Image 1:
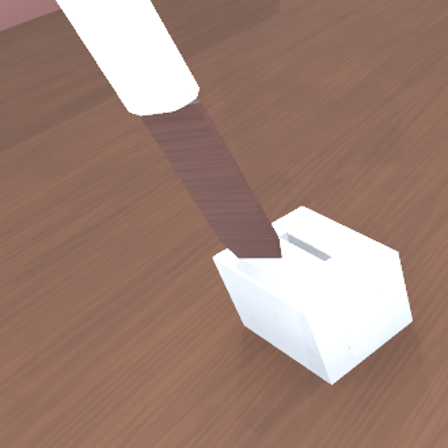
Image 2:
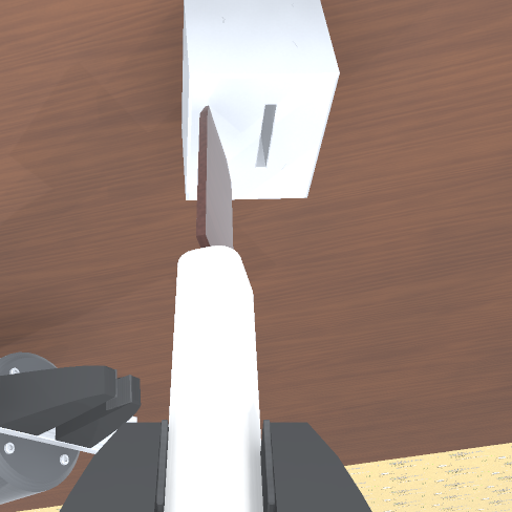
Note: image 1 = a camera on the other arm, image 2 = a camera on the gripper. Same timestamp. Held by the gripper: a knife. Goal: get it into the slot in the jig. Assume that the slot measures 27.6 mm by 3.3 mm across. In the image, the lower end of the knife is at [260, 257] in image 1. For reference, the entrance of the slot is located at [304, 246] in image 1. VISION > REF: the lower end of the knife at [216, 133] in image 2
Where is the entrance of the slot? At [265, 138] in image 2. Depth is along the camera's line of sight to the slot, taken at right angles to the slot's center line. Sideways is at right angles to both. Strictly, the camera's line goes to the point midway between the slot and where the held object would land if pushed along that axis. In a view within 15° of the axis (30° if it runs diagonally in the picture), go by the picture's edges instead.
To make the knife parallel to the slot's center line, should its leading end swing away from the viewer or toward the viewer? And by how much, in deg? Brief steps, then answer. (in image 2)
If it were straight, the knife would be seen about 46° from end-on
It's seen about 35° from end-on
Its rear end leans 46 - 35 = 11° toward the viewer, so its leading end points away from the viewer
=> Toward, 11°
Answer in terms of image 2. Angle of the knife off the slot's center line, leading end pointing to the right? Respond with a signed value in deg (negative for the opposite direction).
3
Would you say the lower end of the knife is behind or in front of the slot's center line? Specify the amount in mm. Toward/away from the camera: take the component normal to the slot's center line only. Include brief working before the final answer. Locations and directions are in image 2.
Image 2: leading end at [216, 133], slot at [265, 138]
Image 1: leading end at [260, 257], slot at [304, 246]
Let g be the gap along the axis, d the offset away from image 2's camera, and s the offset to the right in image 2
s ≈ -14.7 mm
In image 2 it looks -3.7 mm out along the axis: 0.73 g + 0.68 d + 0.03 s = -3.7
In image 1 it looks 0.3 mm out along the axis: 0.84 g - 0.42 d + 0.33 s = 0.3
Solving: g = 2.4 mm, d = -7.4 mm
=> In front, 7.4 mm
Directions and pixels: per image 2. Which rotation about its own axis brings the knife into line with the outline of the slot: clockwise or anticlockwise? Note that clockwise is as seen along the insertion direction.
Clockwise
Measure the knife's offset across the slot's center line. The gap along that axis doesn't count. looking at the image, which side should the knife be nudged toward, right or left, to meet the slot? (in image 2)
right
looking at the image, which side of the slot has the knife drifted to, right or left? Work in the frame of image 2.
left
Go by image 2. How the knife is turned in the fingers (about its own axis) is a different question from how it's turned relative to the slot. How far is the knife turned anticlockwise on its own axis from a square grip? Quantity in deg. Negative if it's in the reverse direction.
15
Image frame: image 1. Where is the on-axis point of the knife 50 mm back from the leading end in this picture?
[180, 127]
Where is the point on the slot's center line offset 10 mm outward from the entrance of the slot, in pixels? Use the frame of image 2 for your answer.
[269, 162]
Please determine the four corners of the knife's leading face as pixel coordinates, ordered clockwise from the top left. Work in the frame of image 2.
[205, 106], [208, 105], [226, 159], [223, 160]
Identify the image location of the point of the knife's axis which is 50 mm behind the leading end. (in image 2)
[216, 253]
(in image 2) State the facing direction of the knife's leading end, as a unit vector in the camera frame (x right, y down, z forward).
[0.00, -0.69, 0.73]
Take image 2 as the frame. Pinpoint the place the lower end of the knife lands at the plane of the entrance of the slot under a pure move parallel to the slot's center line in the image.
[215, 128]
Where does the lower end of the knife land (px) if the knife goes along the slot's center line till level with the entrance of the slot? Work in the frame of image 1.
[262, 263]
